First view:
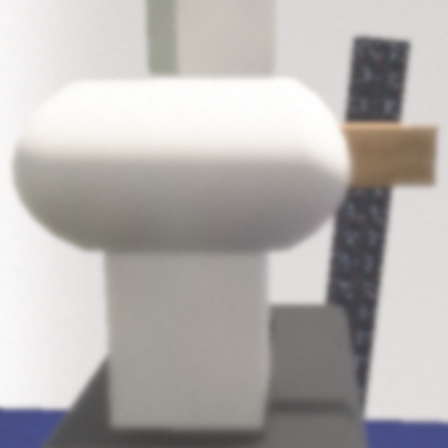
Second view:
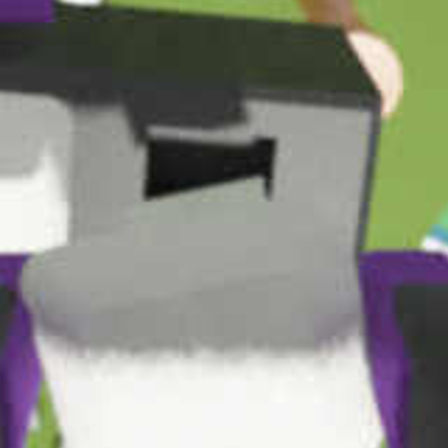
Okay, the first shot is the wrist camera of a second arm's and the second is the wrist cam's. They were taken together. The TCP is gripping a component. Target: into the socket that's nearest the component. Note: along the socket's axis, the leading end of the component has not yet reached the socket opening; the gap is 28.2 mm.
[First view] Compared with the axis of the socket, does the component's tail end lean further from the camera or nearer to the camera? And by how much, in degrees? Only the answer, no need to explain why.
0 degrees
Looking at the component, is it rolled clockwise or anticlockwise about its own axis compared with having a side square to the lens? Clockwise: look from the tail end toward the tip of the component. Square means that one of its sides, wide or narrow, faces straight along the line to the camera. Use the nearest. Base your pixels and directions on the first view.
anticlockwise
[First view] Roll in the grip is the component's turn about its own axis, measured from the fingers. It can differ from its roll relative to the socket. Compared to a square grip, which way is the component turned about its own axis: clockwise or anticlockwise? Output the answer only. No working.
anticlockwise
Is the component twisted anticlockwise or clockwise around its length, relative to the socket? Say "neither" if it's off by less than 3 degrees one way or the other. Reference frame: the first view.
anticlockwise
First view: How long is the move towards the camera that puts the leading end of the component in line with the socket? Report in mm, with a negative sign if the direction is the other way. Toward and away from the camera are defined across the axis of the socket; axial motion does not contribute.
-0.5
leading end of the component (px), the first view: (209, 75)
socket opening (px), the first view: (218, 333)
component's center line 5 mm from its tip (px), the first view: (208, 25)
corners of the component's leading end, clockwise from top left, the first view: (150, 75), (235, 74), (272, 75), (179, 75)
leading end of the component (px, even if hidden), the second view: (205, 229)
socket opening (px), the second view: (209, 175)
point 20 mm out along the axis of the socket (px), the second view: (209, 215)
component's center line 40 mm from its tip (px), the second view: (206, 348)
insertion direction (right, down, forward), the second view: [-0.02, -0.38, 0.92]
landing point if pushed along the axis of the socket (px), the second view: (205, 172)
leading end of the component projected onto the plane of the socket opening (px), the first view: (213, 334)
